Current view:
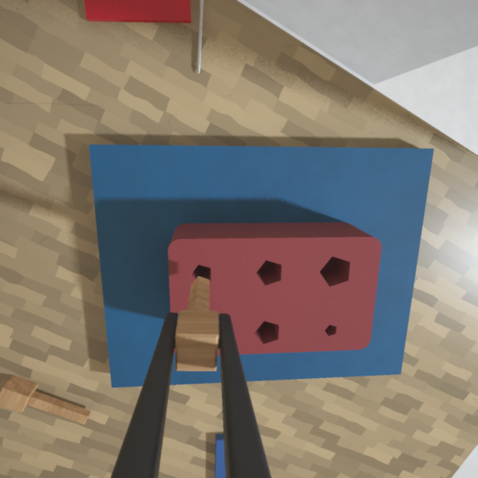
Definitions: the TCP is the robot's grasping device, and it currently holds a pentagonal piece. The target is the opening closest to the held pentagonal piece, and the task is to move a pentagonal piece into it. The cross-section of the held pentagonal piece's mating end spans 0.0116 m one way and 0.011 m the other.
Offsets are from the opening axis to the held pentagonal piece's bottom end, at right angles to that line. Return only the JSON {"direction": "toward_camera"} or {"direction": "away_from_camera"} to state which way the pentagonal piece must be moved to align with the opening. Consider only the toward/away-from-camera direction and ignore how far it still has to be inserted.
{"direction": "toward_camera"}
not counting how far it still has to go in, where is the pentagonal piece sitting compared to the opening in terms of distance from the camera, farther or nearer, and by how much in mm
farther, 1 mm
